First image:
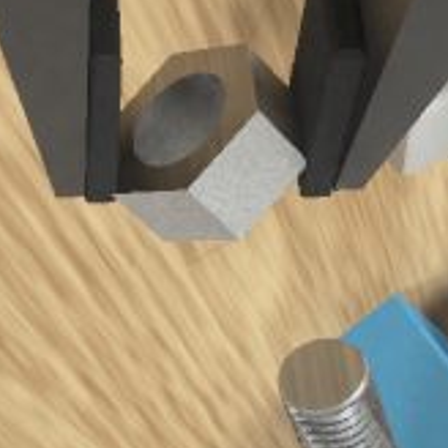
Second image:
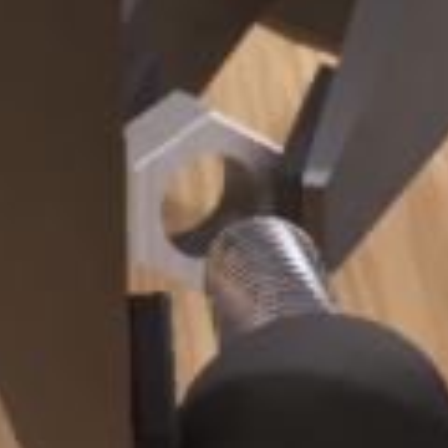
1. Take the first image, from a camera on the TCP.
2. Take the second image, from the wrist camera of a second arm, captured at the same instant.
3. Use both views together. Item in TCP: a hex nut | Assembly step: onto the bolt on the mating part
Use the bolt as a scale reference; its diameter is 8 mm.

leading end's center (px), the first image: (231, 170)
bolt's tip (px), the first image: (321, 373)
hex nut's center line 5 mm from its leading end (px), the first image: (193, 132)
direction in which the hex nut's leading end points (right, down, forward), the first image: [0.62, 0.56, 0.55]
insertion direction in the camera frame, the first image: [0.32, 0.68, 0.66]
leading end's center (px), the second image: (211, 207)
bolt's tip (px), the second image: (260, 271)
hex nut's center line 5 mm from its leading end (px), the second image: (184, 189)
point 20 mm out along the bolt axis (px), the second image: (233, 181)
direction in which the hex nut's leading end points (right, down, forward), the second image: [0.41, 0.41, -0.82]
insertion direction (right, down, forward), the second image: [0.09, 0.44, -0.89]
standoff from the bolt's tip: 22.7 mm
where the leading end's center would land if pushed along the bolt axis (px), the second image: (238, 311)
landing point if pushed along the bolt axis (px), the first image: (300, 351)
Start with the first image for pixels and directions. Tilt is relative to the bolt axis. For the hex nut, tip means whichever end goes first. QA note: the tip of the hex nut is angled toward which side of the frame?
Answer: Right
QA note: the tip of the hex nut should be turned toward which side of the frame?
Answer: Left
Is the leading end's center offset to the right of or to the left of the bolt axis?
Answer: left
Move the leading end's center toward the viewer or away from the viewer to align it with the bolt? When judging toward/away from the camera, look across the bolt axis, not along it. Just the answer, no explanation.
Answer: toward
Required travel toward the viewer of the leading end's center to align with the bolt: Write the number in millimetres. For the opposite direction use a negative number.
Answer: 3.0
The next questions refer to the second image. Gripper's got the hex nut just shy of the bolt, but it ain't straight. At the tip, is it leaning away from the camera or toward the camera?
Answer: Away
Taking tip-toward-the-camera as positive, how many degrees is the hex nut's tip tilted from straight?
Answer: -6 degrees
